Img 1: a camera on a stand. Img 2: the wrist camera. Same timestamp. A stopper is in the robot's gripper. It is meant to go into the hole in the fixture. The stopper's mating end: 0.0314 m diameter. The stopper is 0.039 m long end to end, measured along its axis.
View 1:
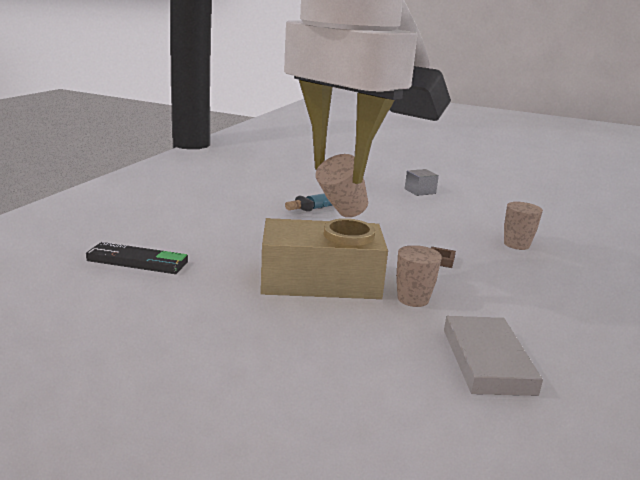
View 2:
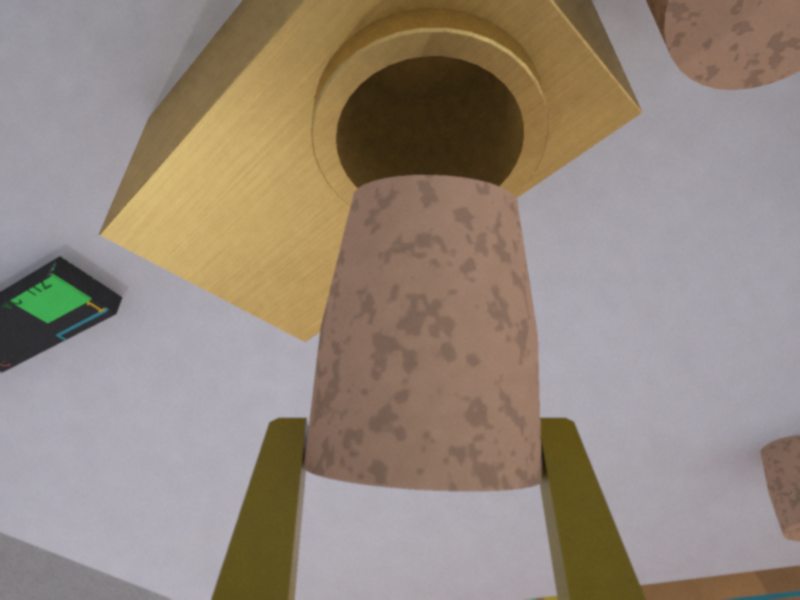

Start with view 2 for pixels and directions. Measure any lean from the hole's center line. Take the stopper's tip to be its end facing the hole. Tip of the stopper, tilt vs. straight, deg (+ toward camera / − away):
32°
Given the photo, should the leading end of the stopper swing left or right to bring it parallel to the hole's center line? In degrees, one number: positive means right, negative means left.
-6
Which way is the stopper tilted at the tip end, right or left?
Right
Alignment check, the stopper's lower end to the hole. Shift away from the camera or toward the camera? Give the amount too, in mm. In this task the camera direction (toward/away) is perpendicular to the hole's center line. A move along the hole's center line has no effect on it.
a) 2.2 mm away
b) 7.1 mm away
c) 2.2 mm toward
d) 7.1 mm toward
a
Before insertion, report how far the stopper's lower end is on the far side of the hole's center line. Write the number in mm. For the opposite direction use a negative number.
-2.2
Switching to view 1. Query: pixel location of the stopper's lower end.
[353, 206]
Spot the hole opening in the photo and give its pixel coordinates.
[349, 227]
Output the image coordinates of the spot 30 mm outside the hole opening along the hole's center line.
[353, 191]
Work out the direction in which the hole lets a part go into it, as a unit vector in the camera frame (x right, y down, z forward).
[-0.06, 0.92, 0.40]
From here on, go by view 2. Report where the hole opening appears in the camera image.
[429, 144]
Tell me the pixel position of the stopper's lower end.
[434, 202]
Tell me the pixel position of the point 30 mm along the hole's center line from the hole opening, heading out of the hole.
[438, 273]
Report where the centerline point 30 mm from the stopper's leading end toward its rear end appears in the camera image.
[425, 404]
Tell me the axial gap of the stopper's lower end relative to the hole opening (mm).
17.5 mm
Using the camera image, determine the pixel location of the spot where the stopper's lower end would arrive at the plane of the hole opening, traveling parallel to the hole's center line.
[429, 133]
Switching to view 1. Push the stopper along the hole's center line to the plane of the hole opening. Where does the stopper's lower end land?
[351, 226]
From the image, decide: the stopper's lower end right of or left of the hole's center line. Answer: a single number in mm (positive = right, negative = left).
1.3
